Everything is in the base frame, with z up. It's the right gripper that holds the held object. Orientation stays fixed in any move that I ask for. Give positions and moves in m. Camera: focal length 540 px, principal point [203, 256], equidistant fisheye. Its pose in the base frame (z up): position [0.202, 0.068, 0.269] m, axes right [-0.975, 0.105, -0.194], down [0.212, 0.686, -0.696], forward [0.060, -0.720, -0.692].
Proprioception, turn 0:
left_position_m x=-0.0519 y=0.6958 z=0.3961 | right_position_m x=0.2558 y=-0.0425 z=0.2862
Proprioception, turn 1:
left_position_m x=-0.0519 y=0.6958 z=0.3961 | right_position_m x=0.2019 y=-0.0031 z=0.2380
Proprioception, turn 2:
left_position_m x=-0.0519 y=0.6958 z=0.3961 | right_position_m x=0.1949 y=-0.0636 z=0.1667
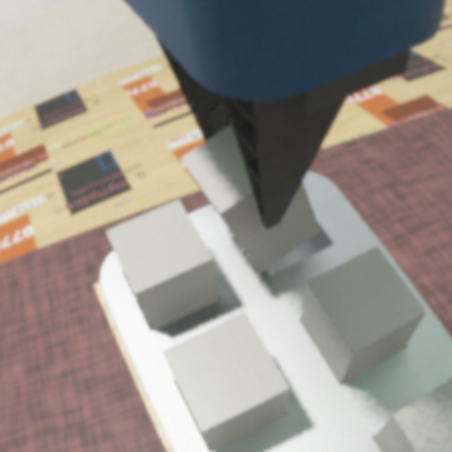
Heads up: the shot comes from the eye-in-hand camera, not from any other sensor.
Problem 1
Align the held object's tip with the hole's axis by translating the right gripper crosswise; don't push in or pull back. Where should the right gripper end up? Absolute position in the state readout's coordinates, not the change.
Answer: x=0.1898 y=-0.0642 z=0.1664
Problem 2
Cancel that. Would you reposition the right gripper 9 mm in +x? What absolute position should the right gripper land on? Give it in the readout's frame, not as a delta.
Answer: x=0.2039 y=-0.0636 z=0.1667
